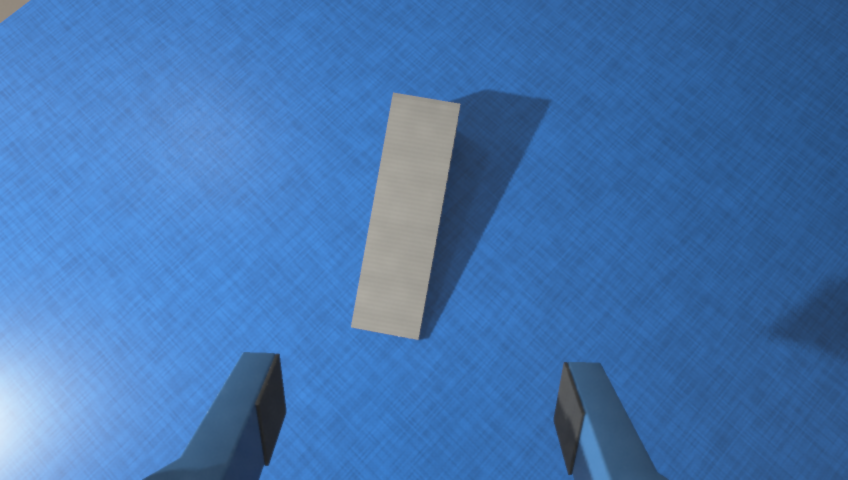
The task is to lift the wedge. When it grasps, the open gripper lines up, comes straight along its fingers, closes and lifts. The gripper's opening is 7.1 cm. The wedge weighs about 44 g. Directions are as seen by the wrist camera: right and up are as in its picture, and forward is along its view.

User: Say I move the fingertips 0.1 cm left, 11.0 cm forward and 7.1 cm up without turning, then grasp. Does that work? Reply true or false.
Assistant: true

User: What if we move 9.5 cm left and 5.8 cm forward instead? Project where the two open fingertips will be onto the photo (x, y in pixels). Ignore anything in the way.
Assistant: (67, 340) and (260, 346)

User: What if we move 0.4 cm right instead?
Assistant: (299, 383) and (573, 391)
